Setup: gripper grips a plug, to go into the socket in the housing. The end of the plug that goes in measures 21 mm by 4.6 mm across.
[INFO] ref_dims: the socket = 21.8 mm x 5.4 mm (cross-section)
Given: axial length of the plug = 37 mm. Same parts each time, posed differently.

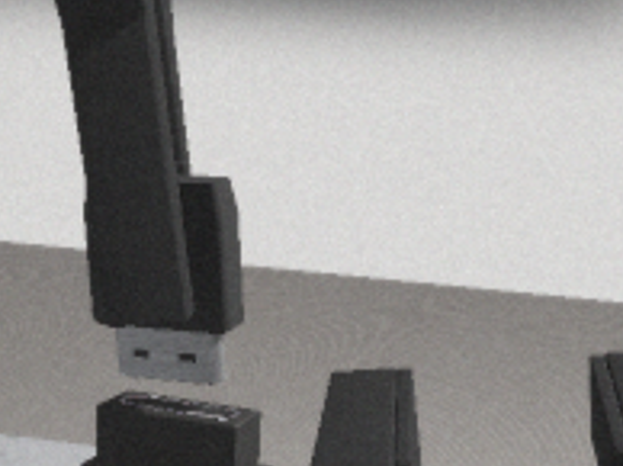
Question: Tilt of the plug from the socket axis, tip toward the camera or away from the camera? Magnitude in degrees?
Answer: Away, 3.6°
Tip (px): (171, 376)
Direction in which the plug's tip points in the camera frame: [0.02, 0.95, 0.30]

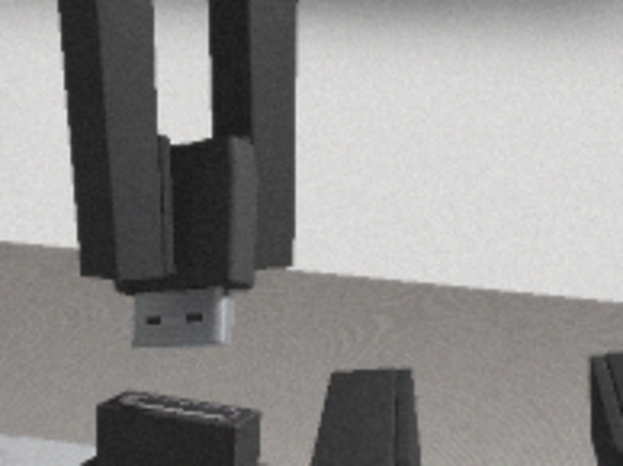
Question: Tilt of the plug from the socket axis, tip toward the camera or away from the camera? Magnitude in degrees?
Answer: Toward, 20.0°
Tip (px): (180, 347)
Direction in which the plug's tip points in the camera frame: [-0.02, 0.99, -0.12]

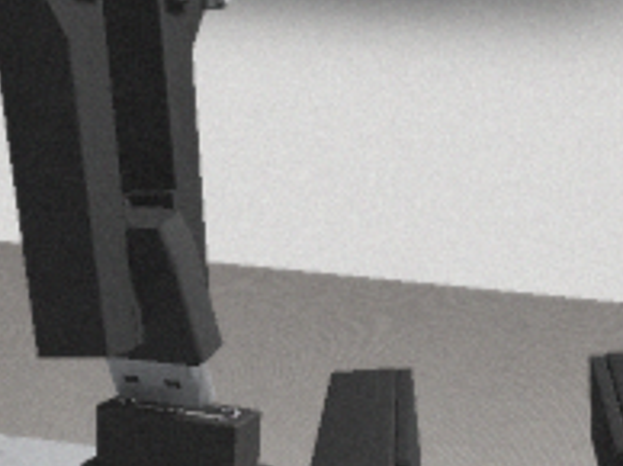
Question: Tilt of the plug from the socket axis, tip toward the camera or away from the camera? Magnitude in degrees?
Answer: Away, 15.2°
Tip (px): (166, 396)
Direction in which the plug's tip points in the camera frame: [0.18, 0.85, 0.50]

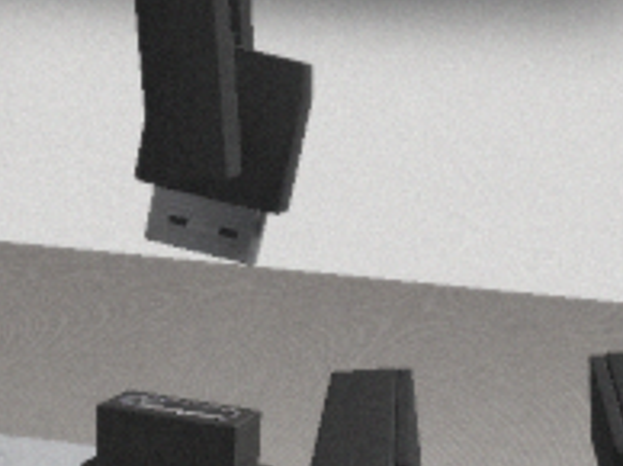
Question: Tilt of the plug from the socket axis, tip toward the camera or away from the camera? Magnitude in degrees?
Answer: Away, 2.5°
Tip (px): (200, 251)
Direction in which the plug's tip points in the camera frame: [-0.23, 0.94, 0.24]

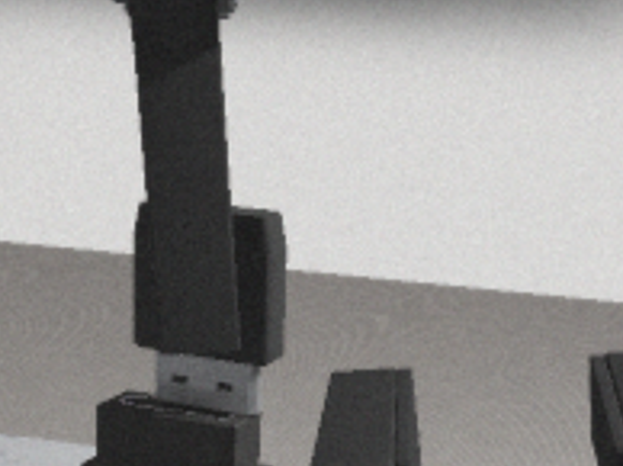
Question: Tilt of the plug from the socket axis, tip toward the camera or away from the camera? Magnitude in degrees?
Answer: Away, 2.7°
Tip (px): (207, 404)
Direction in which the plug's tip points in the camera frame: [-0.05, 0.96, 0.27]

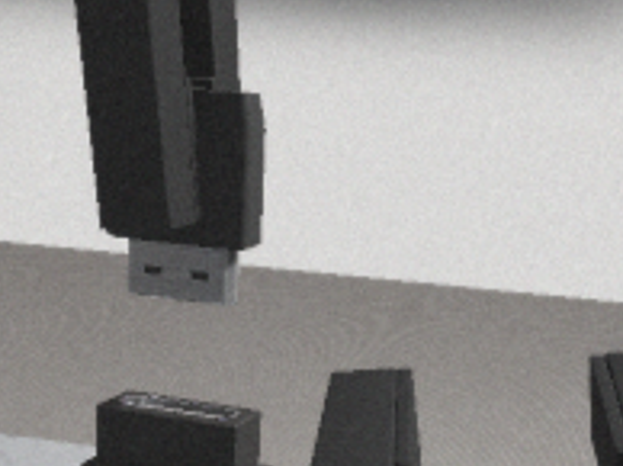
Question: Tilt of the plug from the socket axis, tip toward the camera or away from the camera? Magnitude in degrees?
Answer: 0.0°
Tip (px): (181, 297)
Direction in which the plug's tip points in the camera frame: [-0.06, 0.97, 0.23]

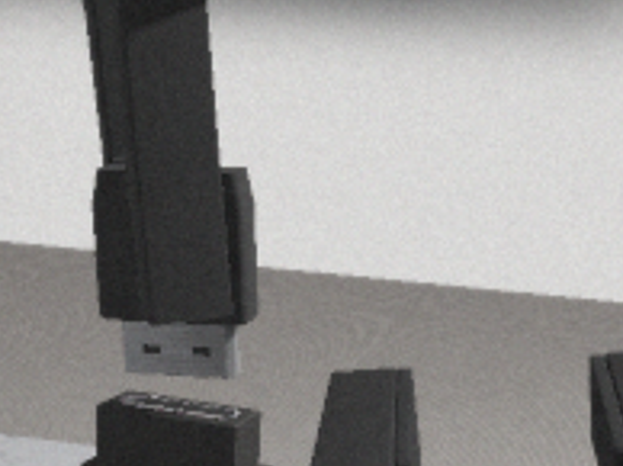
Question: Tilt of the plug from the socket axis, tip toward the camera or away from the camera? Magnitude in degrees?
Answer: Away, 2.9°
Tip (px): (182, 372)
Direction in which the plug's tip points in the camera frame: [0.00, 0.96, 0.29]
